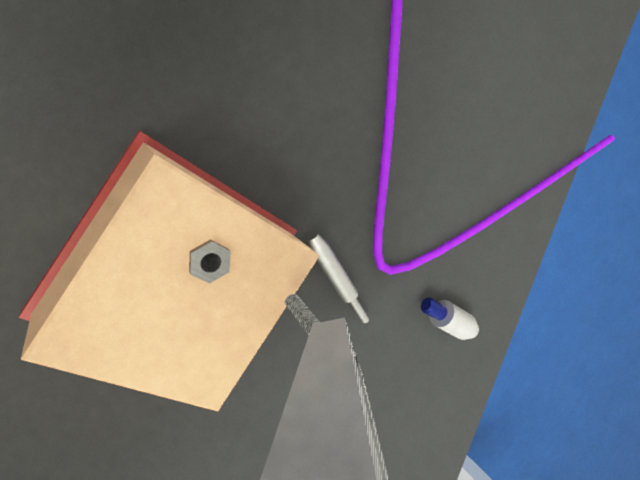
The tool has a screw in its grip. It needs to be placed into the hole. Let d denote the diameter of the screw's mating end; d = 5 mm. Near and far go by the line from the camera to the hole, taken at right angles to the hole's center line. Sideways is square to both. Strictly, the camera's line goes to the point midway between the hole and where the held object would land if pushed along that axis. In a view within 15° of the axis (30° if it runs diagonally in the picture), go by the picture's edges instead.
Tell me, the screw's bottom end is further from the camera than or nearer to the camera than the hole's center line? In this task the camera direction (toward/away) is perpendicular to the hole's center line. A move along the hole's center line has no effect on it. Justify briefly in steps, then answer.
Leading end at (291, 300), hole at (210, 262)
Gap along the axis ≈ 5.5 mm
Pushed straight in, it lands at (284, 293)
Its miss has a component of 69.7 px further from the camera
Scale that way ≈ 2.78 px/mm
Offset = 69.7 / 2.78 = 25.1 mm
Answer: further
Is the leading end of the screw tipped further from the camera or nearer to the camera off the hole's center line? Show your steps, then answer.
If it were straight, the screw would be seen about 36° from end-on
It's seen about 41° from end-on
Its rear end leans 41 - 36 = 5° further from the camera, so its leading end points nearer to the camera
Answer: nearer
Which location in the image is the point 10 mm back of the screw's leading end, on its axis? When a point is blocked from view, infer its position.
(305, 317)
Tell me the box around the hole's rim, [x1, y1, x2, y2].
[200, 253, 221, 272]
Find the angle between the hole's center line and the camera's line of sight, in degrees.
26°
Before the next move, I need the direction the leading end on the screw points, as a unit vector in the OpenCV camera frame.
[-0.48, -0.40, 0.78]
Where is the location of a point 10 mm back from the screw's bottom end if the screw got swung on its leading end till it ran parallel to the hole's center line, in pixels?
(304, 314)
